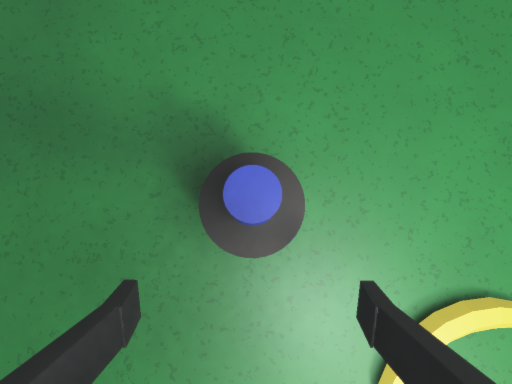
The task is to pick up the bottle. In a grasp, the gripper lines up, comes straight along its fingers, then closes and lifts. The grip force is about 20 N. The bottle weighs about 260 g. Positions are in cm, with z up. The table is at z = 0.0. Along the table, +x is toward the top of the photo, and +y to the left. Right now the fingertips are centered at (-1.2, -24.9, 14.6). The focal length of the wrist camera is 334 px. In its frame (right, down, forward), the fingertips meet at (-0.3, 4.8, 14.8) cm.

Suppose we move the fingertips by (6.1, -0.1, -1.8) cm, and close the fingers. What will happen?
It's held firmly, and lifts cleanly.

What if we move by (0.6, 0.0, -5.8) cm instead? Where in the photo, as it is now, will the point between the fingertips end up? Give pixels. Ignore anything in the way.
(249, 272)

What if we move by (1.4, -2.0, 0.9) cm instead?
(297, 269)

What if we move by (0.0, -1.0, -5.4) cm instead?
(265, 283)

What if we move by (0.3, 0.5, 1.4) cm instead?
(235, 296)

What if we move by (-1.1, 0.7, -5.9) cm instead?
(237, 301)

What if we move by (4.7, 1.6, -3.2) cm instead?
(221, 202)

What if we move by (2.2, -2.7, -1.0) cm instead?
(304, 247)

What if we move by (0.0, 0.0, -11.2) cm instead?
(249, 274)
